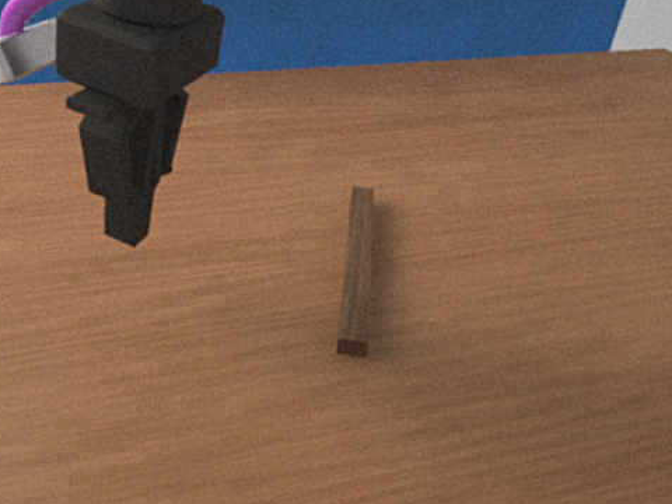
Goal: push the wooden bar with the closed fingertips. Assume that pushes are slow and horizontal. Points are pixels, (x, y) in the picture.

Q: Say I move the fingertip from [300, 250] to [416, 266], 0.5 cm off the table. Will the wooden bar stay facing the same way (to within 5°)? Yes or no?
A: No
